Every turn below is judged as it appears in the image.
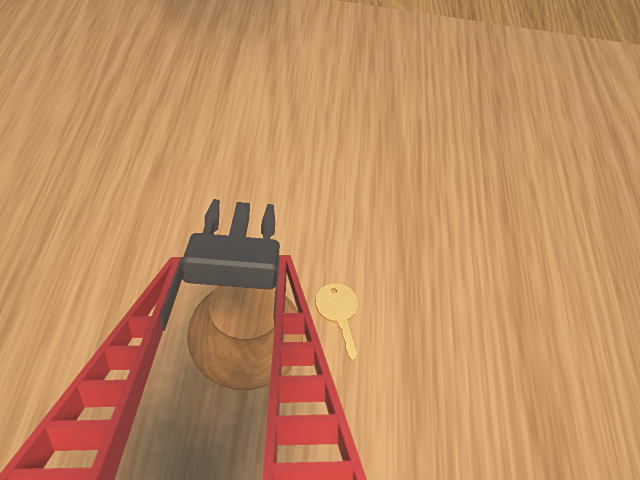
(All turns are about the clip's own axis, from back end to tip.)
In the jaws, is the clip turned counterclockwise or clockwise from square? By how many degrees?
clockwise, 7 degrees
